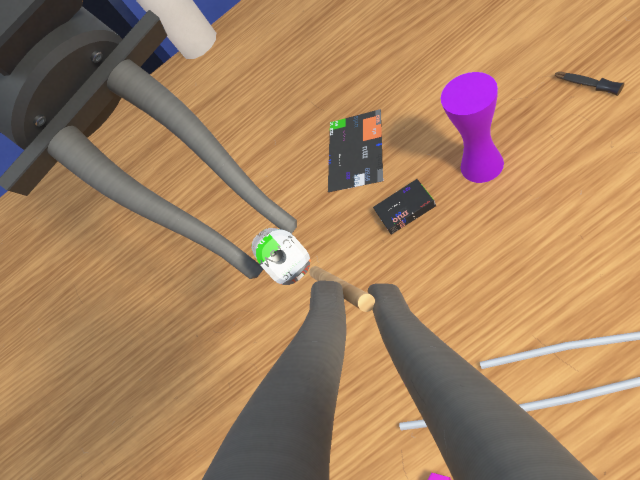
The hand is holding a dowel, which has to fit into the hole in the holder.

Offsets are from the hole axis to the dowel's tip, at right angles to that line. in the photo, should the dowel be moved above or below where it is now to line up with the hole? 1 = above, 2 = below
1
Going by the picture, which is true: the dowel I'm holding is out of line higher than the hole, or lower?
lower
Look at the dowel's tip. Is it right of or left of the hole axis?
right
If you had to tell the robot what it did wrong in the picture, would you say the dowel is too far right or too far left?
I'd say it's too far right.
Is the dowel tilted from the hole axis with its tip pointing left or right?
left
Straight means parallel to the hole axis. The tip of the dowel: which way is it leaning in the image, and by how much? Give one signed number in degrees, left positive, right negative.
2°
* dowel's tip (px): [315, 272]
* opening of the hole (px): [279, 257]
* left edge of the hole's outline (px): [271, 257]
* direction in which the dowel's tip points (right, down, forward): [-0.23, -0.06, 0.97]
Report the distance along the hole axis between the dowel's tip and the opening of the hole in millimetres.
Can't tell exactly when looking along the axis: roughly 17 to 35 mm. A side view would settle it.
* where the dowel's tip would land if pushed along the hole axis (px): [305, 265]
